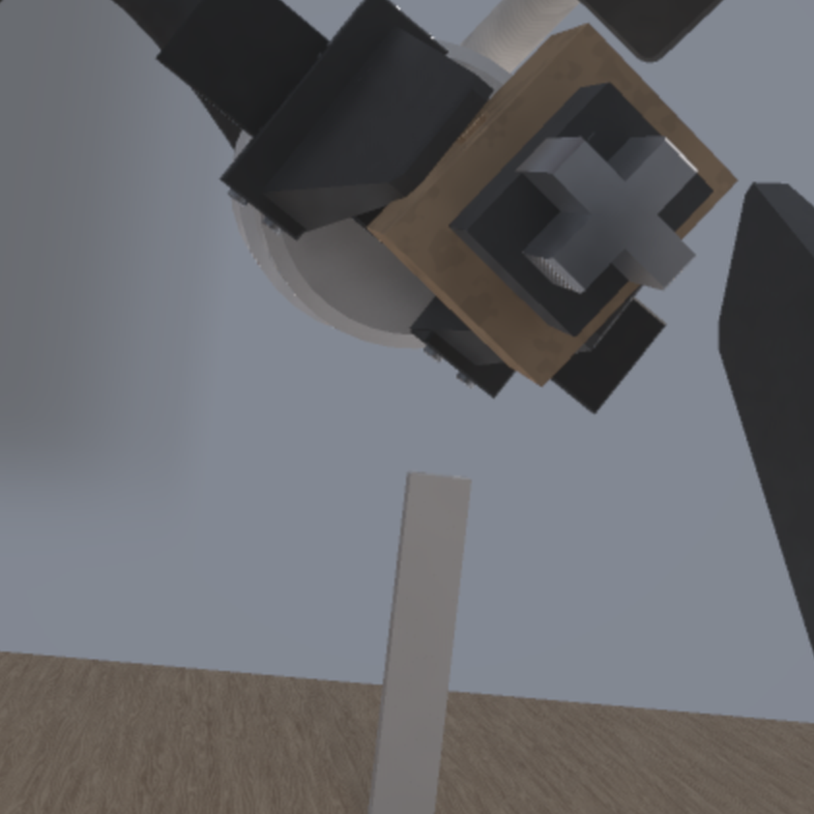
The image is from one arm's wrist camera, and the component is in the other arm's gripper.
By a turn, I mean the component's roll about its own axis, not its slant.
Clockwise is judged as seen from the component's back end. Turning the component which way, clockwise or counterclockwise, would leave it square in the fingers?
Clockwise
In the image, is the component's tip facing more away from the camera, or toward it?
Toward
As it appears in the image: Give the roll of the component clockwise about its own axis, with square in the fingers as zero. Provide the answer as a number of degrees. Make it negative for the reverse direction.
5.1
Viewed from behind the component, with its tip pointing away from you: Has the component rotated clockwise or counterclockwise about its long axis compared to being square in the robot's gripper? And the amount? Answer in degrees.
Counterclockwise, 5.1°
